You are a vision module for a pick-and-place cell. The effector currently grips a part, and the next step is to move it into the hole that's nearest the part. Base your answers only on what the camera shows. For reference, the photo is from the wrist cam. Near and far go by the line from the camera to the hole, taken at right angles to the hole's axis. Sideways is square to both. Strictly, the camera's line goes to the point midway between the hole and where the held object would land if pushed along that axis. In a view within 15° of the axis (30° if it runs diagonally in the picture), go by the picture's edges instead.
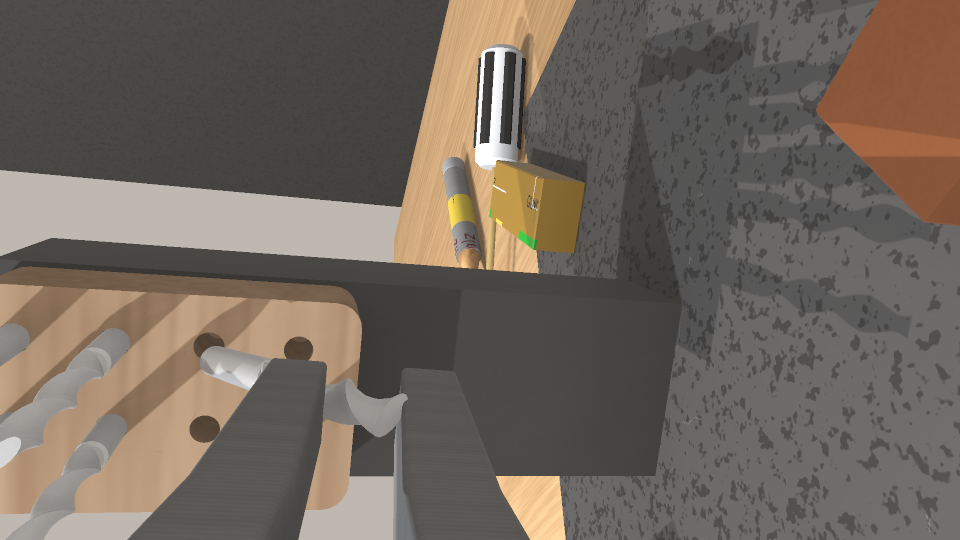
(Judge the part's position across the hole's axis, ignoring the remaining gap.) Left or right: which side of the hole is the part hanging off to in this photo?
right
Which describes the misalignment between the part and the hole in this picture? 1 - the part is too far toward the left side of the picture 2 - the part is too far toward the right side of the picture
2
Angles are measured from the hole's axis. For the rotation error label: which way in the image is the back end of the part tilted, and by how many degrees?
Right, 16.2°
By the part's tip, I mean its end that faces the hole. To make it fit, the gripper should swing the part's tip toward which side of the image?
Right
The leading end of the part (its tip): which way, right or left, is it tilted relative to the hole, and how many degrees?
Left, 16.2°
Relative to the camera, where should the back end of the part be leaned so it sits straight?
Away from the camera
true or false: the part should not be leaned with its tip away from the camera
true
